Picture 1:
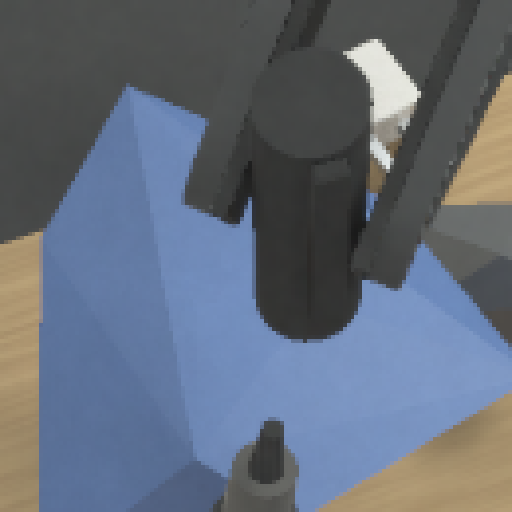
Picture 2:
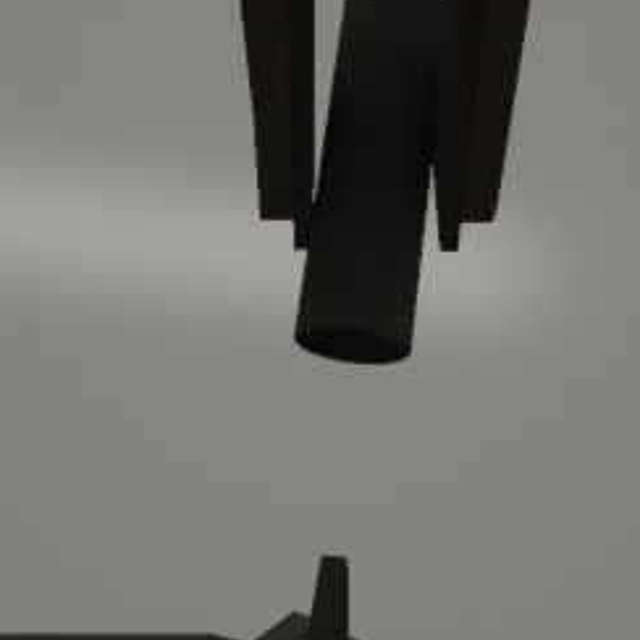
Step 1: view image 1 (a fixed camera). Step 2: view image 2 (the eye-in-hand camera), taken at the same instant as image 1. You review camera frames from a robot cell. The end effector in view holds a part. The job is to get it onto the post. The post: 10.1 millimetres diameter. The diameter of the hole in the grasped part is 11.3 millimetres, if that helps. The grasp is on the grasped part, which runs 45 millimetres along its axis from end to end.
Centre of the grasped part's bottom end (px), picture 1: [308, 293]
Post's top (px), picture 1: [272, 429]
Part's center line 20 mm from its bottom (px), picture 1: [309, 215]
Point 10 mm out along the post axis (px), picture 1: [280, 386]
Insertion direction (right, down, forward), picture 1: [0.00, 0.39, 0.92]
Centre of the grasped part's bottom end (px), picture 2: [351, 347]
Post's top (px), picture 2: [334, 556]
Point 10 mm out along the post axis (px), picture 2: [342, 467]
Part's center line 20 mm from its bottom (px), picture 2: [372, 188]
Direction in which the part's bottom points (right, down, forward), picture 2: [-0.13, 0.91, -0.39]
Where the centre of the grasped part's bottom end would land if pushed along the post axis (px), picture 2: [333, 559]
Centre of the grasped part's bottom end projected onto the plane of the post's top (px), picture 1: [288, 397]

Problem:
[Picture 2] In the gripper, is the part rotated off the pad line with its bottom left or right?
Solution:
Left

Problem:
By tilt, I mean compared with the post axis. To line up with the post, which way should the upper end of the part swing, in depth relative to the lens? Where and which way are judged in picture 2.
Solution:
Toward the lens

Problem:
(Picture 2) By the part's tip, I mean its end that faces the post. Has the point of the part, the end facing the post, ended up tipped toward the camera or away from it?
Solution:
Toward the camera

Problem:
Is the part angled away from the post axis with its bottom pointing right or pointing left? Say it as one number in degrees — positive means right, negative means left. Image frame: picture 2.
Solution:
-2.5

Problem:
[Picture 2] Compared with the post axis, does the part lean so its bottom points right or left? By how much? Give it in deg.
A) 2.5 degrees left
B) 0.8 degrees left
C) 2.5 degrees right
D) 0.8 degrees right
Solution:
A

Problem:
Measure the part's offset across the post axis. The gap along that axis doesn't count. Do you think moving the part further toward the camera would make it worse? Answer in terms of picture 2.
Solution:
Yes

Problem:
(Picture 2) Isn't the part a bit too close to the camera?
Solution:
Yes
